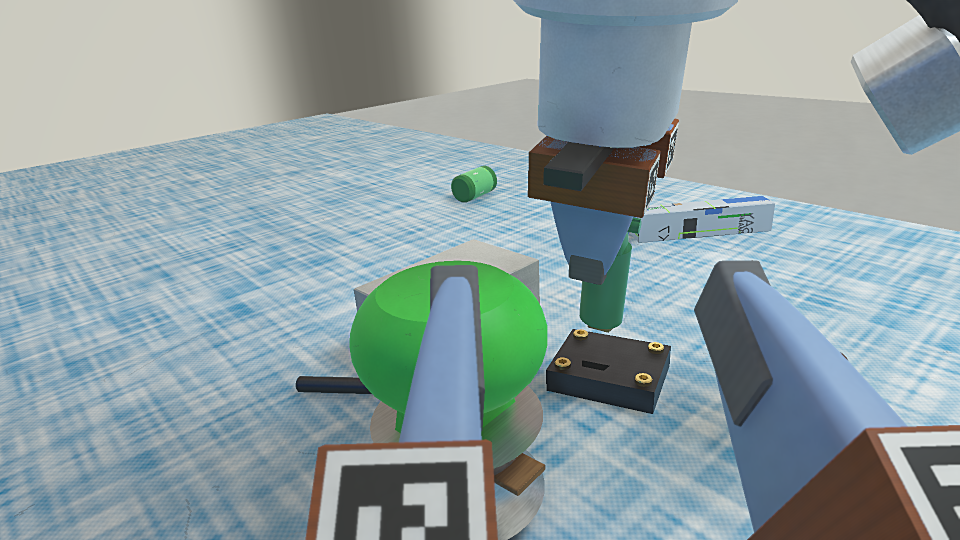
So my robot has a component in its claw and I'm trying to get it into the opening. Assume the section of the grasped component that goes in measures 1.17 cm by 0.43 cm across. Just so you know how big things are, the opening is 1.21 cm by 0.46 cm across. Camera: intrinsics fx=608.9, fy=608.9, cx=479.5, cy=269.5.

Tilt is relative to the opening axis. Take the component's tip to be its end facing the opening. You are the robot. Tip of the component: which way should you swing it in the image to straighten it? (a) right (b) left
a
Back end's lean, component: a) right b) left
a
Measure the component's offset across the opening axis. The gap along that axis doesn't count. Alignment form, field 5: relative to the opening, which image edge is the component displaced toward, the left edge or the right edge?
Right edge
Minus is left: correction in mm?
-1.8 mm
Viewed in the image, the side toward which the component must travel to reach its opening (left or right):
Left
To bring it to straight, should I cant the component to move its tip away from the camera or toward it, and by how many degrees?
Tip toward the camera, 7°
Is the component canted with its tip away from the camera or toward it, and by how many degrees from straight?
Tip away from the camera, 7°
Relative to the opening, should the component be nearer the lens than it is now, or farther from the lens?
Nearer
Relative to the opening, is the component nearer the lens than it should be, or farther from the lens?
Farther
